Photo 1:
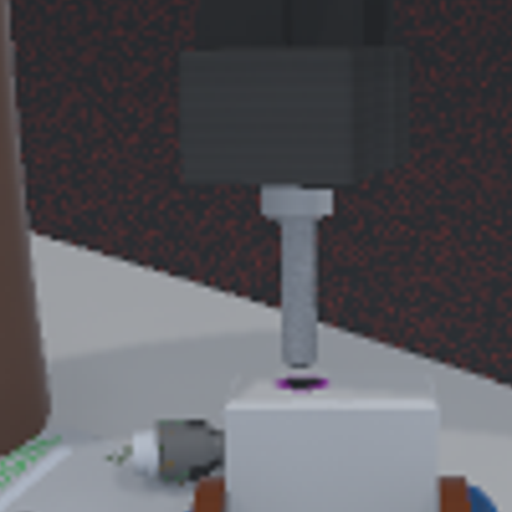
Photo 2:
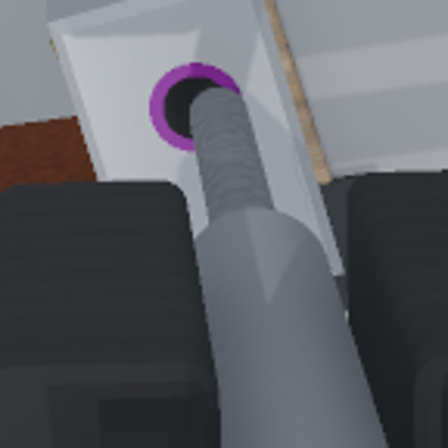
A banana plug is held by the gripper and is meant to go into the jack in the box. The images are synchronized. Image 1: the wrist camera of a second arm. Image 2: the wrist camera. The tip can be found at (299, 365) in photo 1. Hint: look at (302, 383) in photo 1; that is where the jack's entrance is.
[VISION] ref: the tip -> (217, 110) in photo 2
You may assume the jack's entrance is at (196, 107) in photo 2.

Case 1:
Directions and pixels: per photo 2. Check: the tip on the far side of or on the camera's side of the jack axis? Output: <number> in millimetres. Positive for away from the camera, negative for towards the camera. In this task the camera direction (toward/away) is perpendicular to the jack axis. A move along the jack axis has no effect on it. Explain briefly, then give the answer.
Photo 2: tip at (217, 110), jack at (196, 107)
Photo 1: tip at (299, 365), jack at (302, 383)
Let g be the gap along the axis, d the offset away from photo 2's camera, and s the offset to the right in photo 2
s ≈ 1.4 mm
In photo 2 it looks 0.4 mm out along the axis: 0.48 g + 0.87 d - 0.01 s = 0.4
In photo 1 it looks 2.2 mm out along the axis: 0.97 g - 0.03 d + 0.25 s = 2.2
Solving: g = 1.9 mm, d = -0.6 mm
Answer: -0.6
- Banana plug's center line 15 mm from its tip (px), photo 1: (297, 239)
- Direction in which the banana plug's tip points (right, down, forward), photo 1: [0.00, 0.92, 0.38]
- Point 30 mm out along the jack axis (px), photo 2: (260, 424)
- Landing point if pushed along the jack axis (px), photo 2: (214, 96)
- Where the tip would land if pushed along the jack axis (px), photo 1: (299, 380)
